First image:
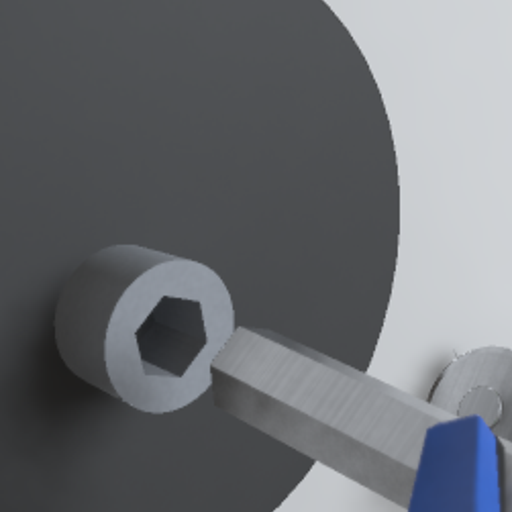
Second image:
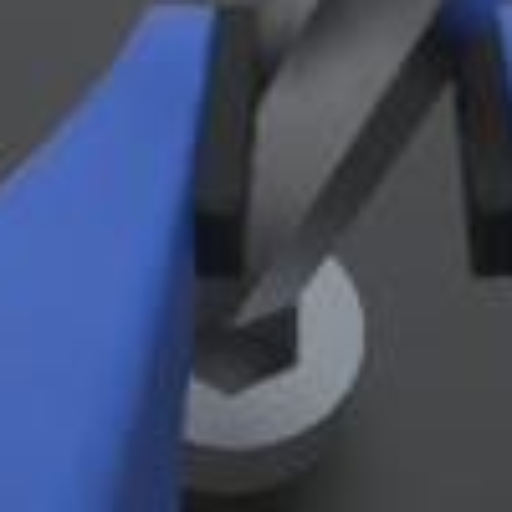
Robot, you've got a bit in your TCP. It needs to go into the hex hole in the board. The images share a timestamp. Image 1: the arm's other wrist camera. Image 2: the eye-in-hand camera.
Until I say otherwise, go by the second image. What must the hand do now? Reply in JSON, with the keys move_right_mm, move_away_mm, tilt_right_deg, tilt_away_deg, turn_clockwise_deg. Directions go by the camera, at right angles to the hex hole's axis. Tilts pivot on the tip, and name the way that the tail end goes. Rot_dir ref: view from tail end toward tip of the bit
{"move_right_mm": 0.7, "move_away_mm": 0.4, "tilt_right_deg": -9, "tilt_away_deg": -1, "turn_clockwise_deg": 0}
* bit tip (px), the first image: (238, 364)
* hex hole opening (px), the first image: (172, 337)
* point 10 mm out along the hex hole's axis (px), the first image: (226, 359)
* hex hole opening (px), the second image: (231, 327)
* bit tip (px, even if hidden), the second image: (227, 264)
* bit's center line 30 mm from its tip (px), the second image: (349, 60)
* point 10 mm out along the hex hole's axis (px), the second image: (237, 277)
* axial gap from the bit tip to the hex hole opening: 13 mm
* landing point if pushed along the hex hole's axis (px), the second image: (219, 331)
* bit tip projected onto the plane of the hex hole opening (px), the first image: (166, 335)
